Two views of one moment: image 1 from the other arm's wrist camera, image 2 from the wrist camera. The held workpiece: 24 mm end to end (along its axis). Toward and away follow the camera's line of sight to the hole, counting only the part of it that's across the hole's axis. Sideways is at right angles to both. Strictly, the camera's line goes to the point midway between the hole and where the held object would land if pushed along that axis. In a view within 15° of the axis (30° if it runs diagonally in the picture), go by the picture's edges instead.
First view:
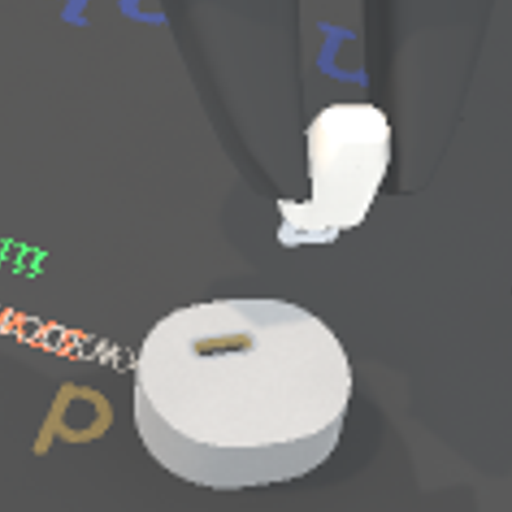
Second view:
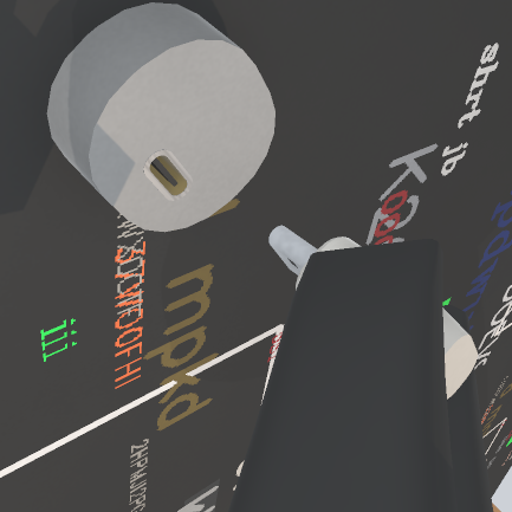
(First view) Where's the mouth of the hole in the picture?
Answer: (222, 345)
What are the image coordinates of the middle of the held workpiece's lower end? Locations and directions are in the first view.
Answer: (306, 236)
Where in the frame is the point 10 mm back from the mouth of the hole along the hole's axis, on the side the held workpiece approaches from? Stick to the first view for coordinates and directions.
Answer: (230, 300)
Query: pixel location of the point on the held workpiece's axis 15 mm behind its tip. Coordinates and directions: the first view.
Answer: (335, 168)
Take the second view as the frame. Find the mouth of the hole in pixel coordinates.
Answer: (168, 176)
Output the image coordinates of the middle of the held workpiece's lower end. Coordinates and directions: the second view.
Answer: (286, 247)
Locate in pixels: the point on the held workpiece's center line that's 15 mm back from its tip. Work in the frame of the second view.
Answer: (385, 318)
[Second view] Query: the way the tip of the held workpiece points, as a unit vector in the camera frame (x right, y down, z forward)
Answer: [-0.74, -0.49, 0.46]
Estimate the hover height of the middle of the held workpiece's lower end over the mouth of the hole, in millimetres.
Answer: 25.2 mm
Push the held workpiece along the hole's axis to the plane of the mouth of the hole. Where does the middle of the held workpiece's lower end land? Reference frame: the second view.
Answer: (156, 127)
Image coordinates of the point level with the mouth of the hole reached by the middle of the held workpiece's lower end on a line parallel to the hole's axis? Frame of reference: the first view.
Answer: (282, 351)
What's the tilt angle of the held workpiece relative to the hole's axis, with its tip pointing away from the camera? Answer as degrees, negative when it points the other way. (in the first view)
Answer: +3
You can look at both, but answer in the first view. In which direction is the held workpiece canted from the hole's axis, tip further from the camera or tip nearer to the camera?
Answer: Further
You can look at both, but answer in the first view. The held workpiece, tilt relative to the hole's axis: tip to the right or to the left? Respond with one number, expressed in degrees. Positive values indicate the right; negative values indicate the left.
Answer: -7
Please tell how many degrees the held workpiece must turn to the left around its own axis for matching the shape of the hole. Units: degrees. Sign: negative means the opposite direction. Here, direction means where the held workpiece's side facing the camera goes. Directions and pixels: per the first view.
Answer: 0
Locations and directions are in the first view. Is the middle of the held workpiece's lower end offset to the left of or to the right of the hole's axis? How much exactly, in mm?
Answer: Right, 8.6 mm
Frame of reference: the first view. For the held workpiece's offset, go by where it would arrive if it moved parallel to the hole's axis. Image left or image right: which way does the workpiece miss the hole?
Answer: Image right
